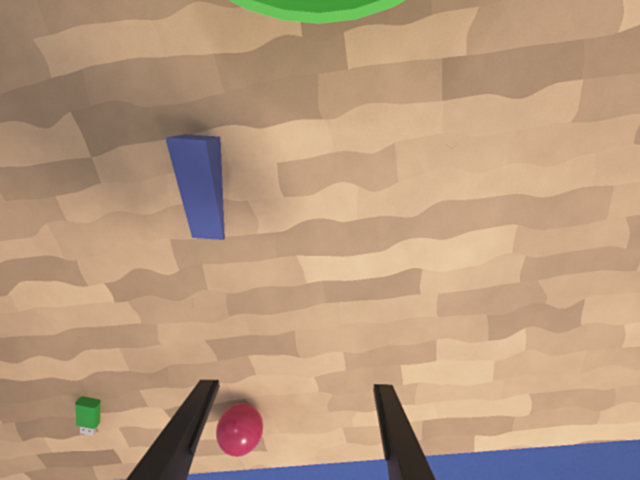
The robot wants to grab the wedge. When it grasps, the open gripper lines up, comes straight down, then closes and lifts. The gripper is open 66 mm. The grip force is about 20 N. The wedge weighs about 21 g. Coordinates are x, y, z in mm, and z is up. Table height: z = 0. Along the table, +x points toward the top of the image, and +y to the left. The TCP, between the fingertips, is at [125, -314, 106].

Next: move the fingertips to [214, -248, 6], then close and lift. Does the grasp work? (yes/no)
yes

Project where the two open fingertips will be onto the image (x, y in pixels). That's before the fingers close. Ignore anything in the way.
[146, 144] and [252, 146]

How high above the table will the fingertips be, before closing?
6 mm

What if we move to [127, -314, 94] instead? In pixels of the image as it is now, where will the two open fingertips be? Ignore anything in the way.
[227, 358] and [369, 362]

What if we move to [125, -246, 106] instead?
[63, 380] and [215, 384]

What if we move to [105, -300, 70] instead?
[217, 360] and [336, 363]

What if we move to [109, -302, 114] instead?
[189, 425] and [344, 429]

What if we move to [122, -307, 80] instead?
[221, 346] and [351, 350]

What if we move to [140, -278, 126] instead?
[96, 393] and [280, 398]

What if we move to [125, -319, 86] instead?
[242, 351] and [378, 354]

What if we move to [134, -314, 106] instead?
[217, 366] and [374, 370]
